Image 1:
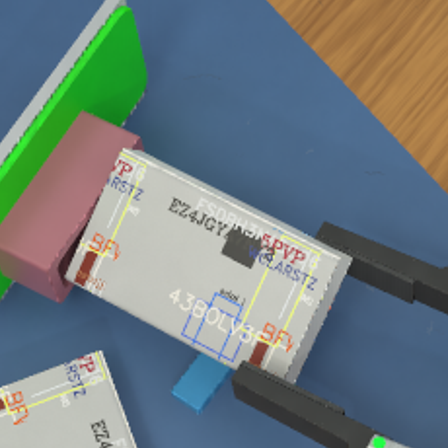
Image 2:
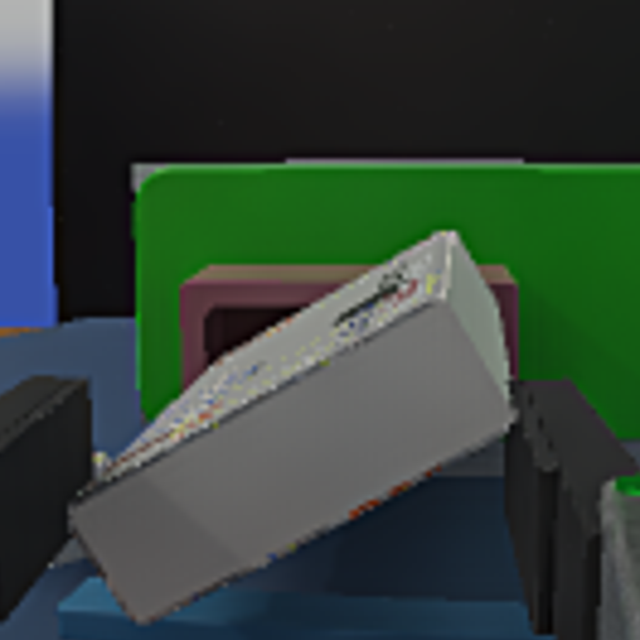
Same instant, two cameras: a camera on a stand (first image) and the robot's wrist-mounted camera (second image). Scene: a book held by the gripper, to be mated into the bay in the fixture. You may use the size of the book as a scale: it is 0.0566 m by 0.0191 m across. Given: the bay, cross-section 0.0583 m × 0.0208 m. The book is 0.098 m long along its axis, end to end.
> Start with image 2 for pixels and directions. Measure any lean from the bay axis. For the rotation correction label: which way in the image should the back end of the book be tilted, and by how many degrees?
Right, 2°

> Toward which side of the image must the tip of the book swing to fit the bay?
Left

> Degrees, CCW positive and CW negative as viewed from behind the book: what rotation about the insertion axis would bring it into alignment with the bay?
-30°

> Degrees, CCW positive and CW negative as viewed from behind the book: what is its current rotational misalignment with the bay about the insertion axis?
30°

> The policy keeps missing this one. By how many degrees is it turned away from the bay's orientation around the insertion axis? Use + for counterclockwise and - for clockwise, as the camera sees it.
30°

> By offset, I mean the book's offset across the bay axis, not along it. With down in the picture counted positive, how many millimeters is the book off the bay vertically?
-4 mm

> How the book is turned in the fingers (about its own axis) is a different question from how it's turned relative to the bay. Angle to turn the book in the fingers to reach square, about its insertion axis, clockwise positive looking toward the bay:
+30°

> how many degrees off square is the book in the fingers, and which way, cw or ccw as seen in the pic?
30° ccw
